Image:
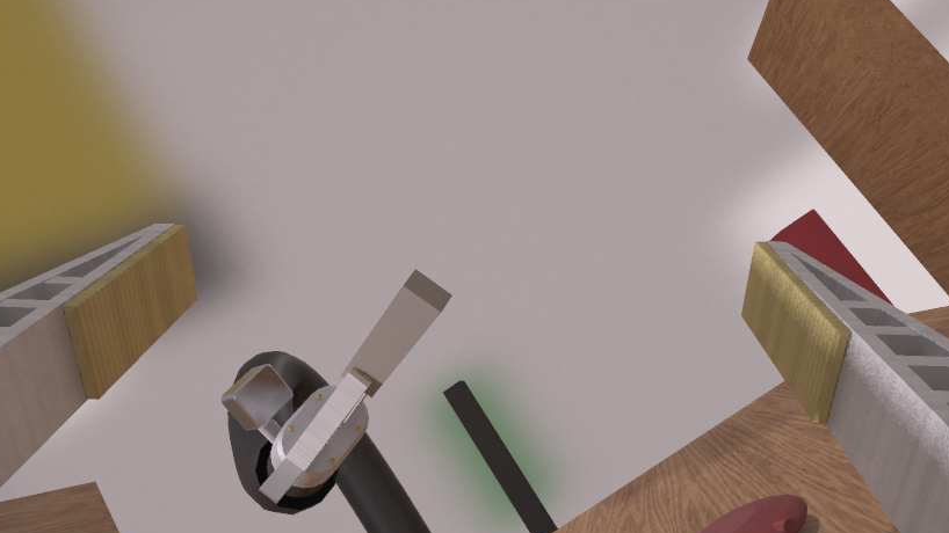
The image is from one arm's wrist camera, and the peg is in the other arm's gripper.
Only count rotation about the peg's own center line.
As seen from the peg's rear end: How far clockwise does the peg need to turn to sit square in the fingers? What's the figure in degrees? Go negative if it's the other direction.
-5
